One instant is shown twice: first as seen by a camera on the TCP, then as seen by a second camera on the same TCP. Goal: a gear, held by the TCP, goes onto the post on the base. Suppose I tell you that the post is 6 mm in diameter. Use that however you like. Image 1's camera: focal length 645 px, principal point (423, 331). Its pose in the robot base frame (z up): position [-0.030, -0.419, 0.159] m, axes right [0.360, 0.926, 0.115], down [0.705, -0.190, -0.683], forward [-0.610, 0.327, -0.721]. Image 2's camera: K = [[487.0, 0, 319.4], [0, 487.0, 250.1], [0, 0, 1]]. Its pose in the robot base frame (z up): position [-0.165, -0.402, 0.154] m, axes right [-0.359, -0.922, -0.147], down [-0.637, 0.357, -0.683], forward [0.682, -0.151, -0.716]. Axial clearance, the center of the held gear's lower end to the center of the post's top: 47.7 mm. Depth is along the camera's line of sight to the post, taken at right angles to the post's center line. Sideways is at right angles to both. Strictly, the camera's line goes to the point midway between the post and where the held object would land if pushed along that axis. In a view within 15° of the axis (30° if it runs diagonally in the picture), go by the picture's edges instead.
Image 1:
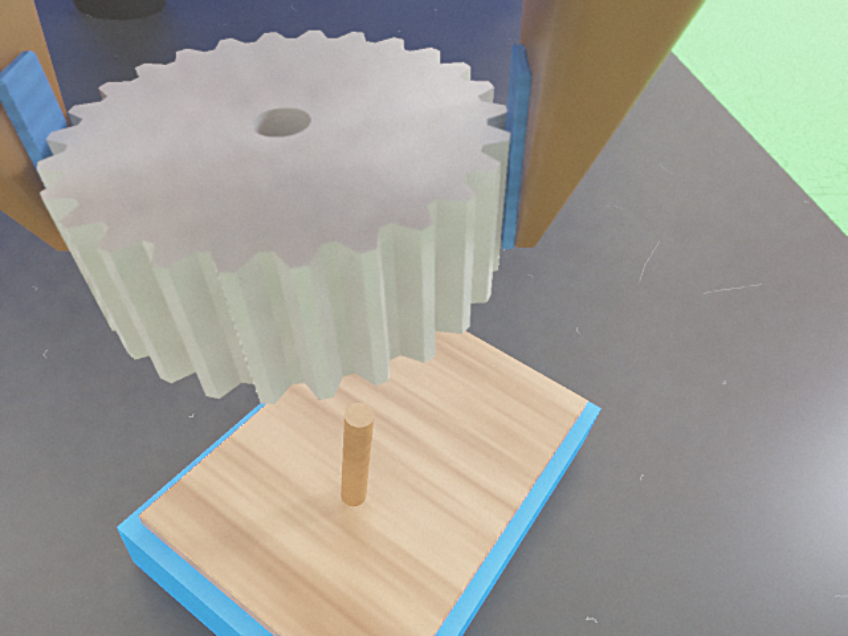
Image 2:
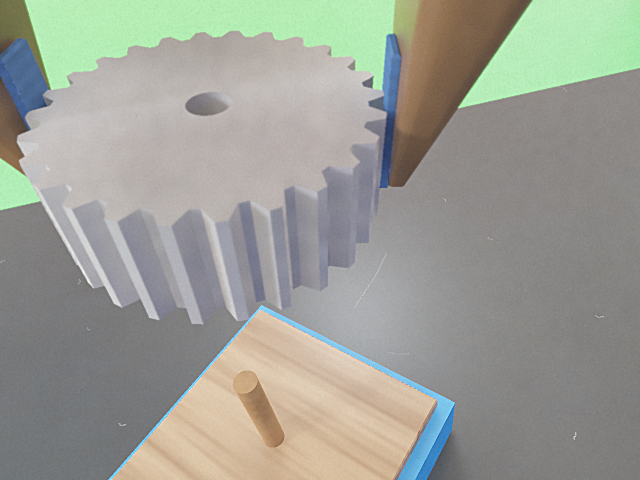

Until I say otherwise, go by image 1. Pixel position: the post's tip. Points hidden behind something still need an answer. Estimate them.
(359, 414)
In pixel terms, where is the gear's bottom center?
(305, 249)
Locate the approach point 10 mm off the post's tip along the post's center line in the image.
(361, 383)
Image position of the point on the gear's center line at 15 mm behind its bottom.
(286, 149)
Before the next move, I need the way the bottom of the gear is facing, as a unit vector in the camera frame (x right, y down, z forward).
[0.02, 0.69, 0.72]
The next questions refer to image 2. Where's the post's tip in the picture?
(245, 381)
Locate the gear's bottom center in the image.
(227, 200)
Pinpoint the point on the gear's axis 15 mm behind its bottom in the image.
(212, 124)
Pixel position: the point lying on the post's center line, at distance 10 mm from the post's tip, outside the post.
(233, 359)
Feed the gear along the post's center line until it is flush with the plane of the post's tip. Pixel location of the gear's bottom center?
(283, 349)
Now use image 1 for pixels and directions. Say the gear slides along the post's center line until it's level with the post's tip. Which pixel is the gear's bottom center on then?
(310, 446)
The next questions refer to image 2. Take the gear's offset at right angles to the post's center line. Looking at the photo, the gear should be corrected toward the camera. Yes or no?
Yes
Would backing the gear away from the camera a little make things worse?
Yes
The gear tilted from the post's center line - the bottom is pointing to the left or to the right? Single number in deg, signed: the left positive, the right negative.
7
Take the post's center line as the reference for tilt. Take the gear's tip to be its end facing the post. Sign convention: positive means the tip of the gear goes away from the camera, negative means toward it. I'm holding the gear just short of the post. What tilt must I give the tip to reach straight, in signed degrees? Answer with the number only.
-3
